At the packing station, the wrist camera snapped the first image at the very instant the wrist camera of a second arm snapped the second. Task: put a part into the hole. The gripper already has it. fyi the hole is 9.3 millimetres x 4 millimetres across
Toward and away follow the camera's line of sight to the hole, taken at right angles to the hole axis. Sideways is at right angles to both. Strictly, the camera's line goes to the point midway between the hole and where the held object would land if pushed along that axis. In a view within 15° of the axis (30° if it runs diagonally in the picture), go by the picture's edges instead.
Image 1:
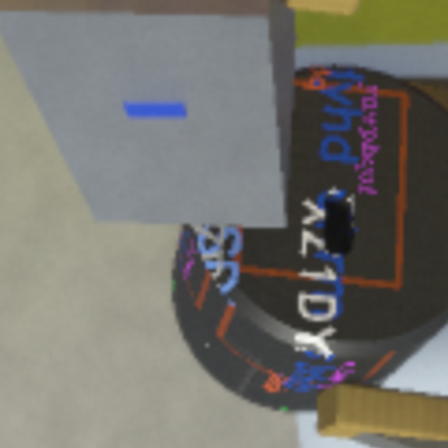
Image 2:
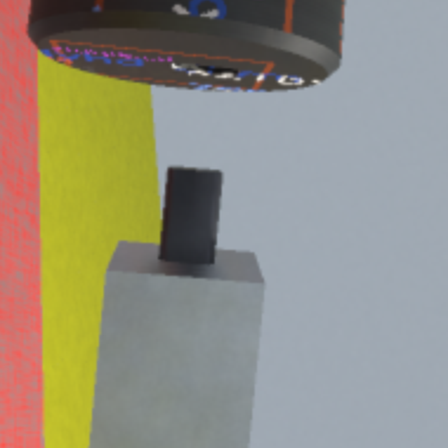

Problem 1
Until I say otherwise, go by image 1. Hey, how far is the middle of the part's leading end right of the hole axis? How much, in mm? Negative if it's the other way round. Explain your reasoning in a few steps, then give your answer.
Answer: Tip at (208, 175), hole at (339, 222)
Gap along the axis ≈ 12.1 mm
Pushed straight in, it lands at (200, 209)
Its miss has a component of 133.1 px left
Scale that way ≈ 7.81 px/mm
Offset = 133.1 / 7.81 = 17.0 mm
=> -17.0
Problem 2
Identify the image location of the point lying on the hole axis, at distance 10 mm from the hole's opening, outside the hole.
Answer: (354, 195)
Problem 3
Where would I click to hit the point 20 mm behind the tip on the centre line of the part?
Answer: (192, 103)
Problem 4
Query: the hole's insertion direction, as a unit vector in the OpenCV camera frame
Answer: [-0.10, 0.29, 0.95]
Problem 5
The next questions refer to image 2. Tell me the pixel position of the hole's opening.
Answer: (206, 69)
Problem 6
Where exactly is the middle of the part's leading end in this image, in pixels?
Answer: (195, 169)
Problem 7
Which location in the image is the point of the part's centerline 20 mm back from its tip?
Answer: (182, 299)
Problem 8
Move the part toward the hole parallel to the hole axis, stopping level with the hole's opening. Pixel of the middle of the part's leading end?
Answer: (202, 90)
